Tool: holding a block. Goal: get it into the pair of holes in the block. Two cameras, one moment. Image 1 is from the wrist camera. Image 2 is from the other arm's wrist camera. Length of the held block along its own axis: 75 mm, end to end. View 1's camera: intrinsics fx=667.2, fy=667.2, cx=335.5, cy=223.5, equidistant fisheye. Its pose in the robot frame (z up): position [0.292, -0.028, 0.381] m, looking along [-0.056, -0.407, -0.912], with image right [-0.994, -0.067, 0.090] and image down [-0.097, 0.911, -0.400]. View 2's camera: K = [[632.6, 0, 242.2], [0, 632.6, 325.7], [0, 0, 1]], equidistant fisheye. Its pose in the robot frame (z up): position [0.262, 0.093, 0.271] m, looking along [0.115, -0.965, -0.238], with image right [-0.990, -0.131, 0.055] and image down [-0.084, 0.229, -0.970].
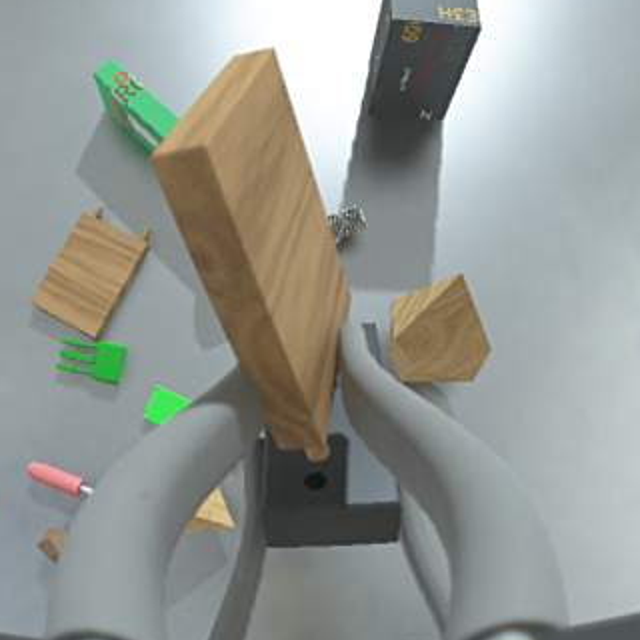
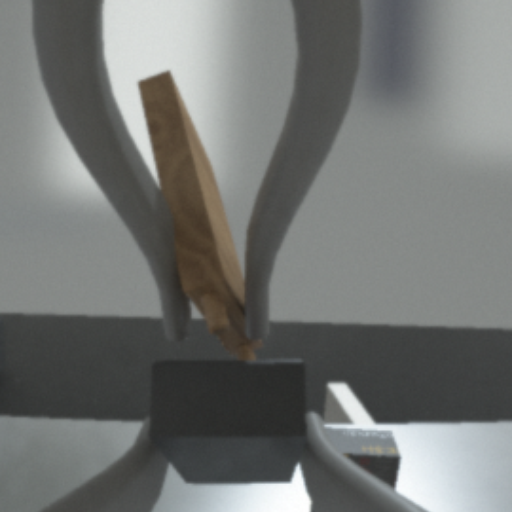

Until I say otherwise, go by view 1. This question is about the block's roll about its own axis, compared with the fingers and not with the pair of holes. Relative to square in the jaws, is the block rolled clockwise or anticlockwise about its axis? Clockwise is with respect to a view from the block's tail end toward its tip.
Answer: Clockwise
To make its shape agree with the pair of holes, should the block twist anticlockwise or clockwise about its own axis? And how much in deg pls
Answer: Anticlockwise, 10°
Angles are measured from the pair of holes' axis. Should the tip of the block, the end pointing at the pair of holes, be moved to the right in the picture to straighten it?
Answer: No
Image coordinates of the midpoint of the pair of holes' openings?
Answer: (314, 422)
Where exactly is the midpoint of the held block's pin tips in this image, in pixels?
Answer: (330, 394)
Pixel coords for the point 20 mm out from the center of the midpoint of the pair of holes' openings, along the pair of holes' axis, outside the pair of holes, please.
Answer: (311, 362)
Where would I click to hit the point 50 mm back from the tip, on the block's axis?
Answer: (263, 211)
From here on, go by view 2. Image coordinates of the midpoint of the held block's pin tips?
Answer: (237, 356)
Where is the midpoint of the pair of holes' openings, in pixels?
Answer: (219, 394)
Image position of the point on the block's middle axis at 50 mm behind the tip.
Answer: (194, 191)
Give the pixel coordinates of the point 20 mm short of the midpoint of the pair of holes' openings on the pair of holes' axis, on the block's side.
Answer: (220, 316)
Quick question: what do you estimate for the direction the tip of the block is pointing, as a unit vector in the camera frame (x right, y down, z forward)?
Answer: [0.24, 0.89, -0.38]
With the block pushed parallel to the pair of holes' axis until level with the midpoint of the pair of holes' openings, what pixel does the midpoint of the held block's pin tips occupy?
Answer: (237, 394)
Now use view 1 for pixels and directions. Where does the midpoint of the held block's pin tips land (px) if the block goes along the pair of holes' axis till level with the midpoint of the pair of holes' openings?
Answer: (331, 422)
